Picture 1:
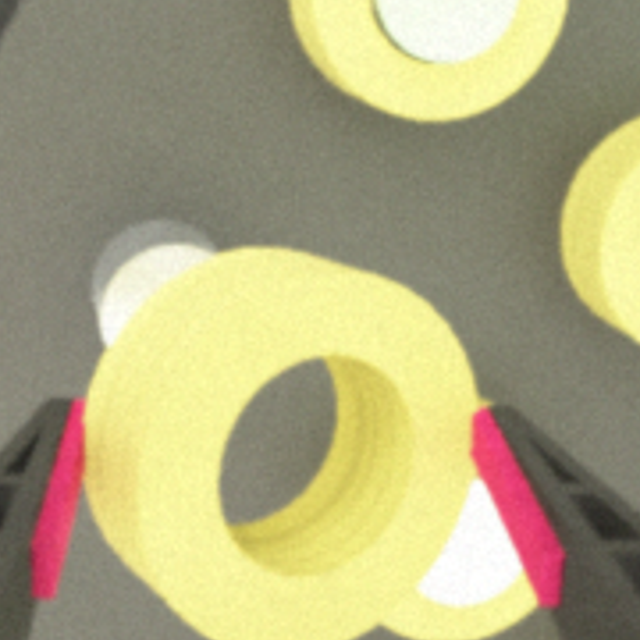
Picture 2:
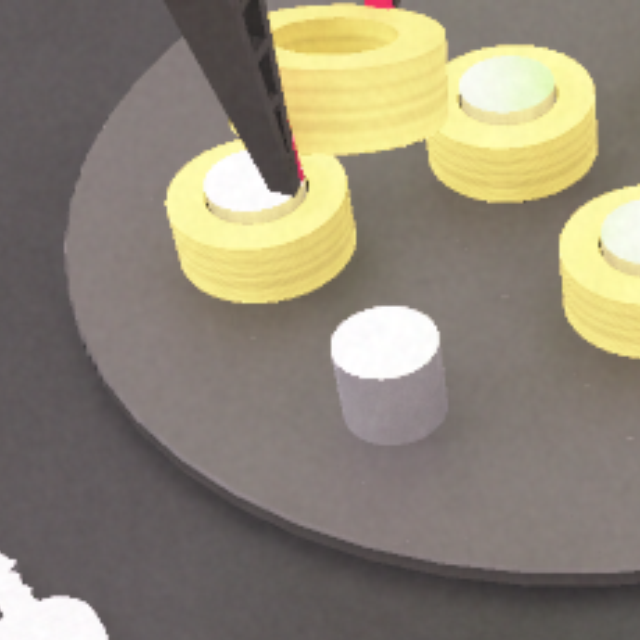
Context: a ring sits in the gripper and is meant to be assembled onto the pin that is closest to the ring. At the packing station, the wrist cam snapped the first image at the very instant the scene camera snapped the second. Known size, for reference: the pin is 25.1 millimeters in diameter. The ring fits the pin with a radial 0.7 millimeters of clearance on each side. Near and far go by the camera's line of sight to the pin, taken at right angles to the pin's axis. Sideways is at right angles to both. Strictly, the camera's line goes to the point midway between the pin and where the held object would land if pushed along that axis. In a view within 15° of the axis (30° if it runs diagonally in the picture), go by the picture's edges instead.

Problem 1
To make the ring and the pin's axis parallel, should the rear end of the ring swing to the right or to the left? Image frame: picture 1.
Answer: Left
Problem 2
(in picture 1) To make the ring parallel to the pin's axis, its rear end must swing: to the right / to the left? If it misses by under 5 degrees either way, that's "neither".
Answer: Left
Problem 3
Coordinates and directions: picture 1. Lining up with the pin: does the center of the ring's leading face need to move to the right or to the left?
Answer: Left
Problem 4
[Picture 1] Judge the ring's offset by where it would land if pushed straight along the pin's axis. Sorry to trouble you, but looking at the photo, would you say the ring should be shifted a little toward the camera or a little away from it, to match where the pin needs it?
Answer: away
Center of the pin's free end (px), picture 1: (174, 316)
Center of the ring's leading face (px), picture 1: (249, 425)
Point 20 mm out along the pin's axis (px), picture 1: (190, 351)
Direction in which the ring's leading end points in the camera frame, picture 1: [-0.45, -0.15, 0.88]
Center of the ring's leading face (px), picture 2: (339, 118)
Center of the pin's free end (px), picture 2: (384, 342)
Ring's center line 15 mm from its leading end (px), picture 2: (334, 46)
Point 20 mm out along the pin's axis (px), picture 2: (373, 274)
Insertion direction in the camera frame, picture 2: [0.04, 0.63, 0.77]
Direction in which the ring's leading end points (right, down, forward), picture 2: [-0.01, 0.83, 0.55]
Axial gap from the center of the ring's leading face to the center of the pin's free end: 59.5 mm
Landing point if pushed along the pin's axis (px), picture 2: (376, 334)
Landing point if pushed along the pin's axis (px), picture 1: (184, 300)
